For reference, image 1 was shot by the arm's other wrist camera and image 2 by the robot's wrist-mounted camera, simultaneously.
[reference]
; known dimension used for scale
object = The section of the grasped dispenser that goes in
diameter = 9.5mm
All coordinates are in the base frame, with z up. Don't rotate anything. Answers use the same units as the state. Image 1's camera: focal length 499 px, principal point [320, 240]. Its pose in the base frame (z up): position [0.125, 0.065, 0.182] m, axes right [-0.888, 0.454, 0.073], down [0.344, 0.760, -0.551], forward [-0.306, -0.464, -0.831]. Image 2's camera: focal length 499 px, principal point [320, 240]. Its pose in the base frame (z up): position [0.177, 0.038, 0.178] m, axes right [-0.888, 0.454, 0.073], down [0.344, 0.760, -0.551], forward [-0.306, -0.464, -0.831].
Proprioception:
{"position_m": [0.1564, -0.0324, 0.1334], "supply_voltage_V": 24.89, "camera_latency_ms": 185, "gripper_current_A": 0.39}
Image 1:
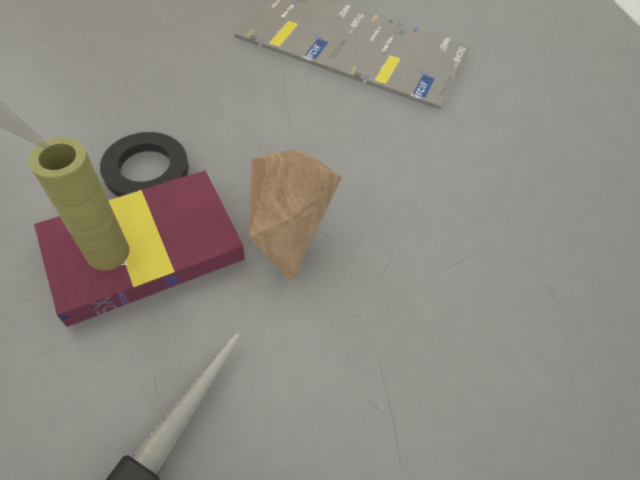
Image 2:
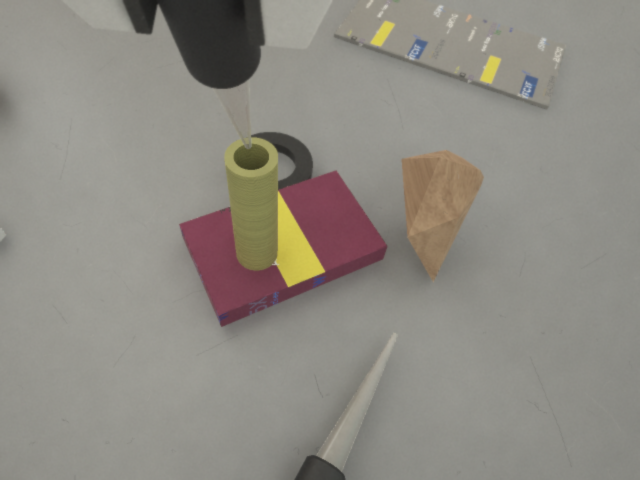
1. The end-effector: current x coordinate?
0.1564
